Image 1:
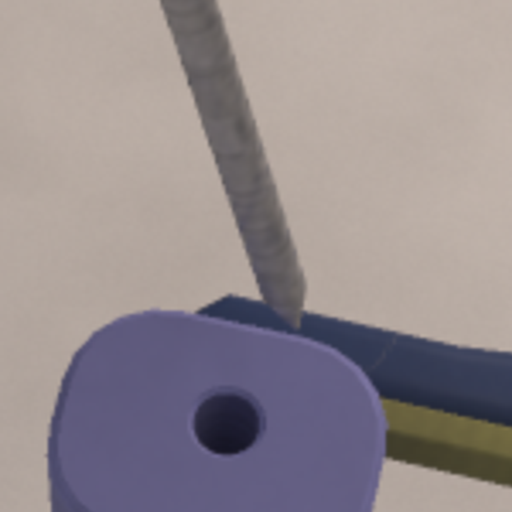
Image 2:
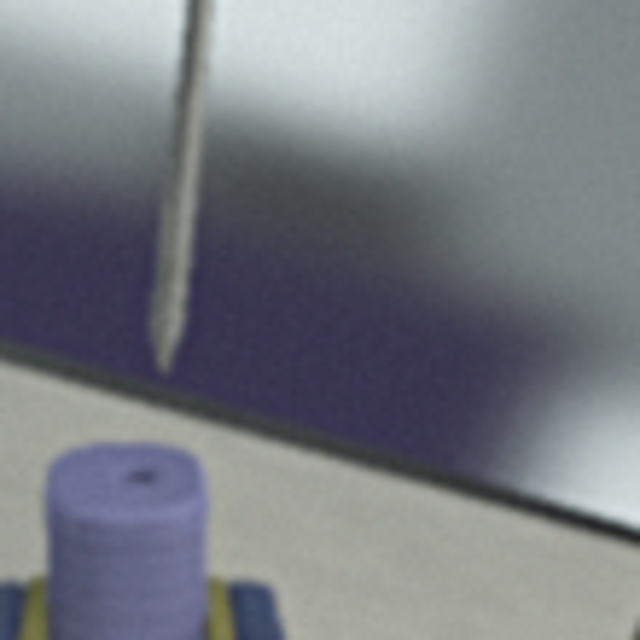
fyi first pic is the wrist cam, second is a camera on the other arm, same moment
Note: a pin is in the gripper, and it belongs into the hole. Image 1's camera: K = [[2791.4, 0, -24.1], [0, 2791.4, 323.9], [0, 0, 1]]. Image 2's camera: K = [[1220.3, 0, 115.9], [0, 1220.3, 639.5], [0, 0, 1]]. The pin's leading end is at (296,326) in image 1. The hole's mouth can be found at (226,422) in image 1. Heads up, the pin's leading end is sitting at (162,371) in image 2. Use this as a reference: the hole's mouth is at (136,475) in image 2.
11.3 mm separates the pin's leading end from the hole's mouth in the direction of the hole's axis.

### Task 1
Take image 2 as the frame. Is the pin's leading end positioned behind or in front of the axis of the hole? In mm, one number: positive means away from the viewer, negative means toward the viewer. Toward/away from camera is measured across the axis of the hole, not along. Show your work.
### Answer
Image 2: leading end at (162,371), hole at (136,475)
Image 1: leading end at (296,326), hole at (226,422)
Let g be the gap along the axis, d the offset away from image 2's camera, and s the offset to the right in image 2
s ≈ 2.4 mm
In image 2 it looks 9.5 mm out along the axis: 0.94 g + 0.35 d = 9.5
In image 1 it looks 3.5 mm across the axis (right is positive): -0.99 d + 0.16 s = 3.5
Solving: g = 11.3 mm, d = -3.1 mm
Answer: -3.1
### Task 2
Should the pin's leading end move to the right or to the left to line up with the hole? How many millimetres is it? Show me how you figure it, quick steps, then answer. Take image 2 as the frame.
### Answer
Leading end at (162,371), hole at (136,475)
Gap along the axis ≈ 11.3 mm
Pushed straight in, it lands at (161,486)
Its miss has a component of 24.9 px to the right
Scale that way ≈ 10.2 px/mm
Offset = 24.9 / 10.2 = 2.4 mm
Answer: 2.4 mm left
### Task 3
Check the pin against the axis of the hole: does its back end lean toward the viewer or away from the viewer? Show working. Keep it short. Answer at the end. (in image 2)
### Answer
If it were straight, the pin would be seen about 74° from end-on
It's seen about 89° from end-on
Its back end leans 89 - 74 = 15° away from the viewer, so its leading end points toward the viewer
Answer: Away
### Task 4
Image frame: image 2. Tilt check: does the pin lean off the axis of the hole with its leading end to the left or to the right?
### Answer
Left
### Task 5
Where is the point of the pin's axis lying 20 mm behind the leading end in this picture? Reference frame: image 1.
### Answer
(229,125)
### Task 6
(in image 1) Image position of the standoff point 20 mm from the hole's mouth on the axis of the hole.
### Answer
(238,290)
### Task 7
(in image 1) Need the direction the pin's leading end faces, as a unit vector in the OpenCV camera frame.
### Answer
[0.27, 0.53, 0.81]
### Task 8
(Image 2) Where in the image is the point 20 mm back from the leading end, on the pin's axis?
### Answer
(185,141)
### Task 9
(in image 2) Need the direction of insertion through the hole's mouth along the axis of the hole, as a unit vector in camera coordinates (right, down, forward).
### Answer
[0.01, 0.88, 0.47]
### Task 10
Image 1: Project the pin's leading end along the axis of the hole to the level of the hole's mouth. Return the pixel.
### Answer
(286,398)
